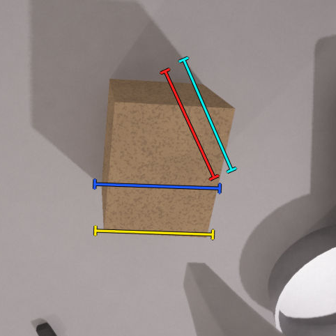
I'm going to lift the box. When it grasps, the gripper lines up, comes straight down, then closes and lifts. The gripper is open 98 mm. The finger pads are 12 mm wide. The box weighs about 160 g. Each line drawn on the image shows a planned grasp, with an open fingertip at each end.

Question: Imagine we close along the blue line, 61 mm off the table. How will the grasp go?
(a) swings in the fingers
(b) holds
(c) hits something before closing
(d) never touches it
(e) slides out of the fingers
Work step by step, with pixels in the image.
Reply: Open fingertips: (94, 184) and (219, 188)
Way in: clear.
The fingers overlap it by 20 mm from their tips.
Width at the pads: 79 mm
Once gripped, the pads press on it head-on.
Weight: about 160 g
Center of mass: (155, 154), 18 mm horizontally from the middle of where it's gripped
The pads can hold that.
Answer: b
